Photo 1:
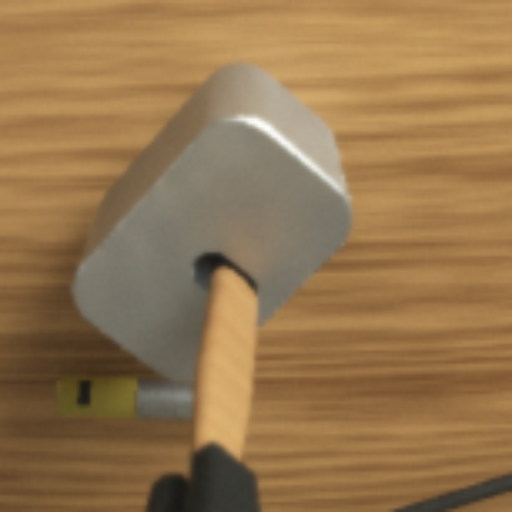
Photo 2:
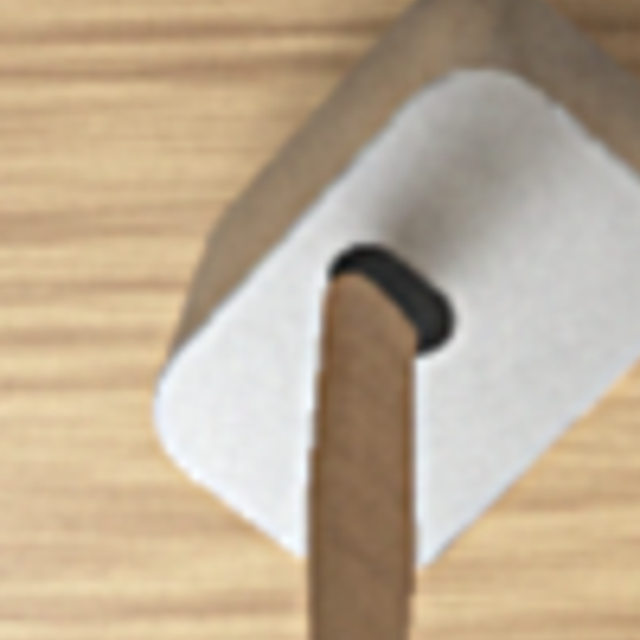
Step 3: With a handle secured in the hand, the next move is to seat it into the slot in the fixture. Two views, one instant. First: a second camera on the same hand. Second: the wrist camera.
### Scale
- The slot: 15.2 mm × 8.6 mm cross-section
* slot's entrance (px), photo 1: (224, 280)
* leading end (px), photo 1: (235, 282)
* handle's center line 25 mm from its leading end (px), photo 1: (229, 338)
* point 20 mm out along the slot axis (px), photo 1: (222, 329)
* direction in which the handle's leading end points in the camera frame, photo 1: [0.08, -0.26, 0.96]
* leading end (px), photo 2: (369, 301)
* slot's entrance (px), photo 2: (391, 300)
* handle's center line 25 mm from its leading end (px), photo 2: (365, 422)
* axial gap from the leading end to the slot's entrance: 0.4 mm
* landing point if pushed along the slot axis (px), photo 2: (369, 299)
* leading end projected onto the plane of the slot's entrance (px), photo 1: (235, 281)

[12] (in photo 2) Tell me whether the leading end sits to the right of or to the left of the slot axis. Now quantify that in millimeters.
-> 2.2 mm left

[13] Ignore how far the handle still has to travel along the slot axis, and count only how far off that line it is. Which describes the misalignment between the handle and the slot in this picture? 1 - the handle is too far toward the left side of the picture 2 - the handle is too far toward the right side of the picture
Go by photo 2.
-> 1

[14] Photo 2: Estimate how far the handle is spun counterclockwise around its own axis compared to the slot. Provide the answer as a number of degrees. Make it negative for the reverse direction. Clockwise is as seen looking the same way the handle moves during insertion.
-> -5

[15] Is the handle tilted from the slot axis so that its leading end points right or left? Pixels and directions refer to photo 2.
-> left

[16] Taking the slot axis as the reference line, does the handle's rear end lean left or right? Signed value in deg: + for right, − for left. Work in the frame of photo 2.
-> 2

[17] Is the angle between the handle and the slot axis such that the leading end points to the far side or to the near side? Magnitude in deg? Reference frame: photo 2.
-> 3 deg to the near side

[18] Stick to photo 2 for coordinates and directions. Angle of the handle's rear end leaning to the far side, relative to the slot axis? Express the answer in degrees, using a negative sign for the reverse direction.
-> 3

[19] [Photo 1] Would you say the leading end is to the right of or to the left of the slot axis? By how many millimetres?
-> 2.2 mm right
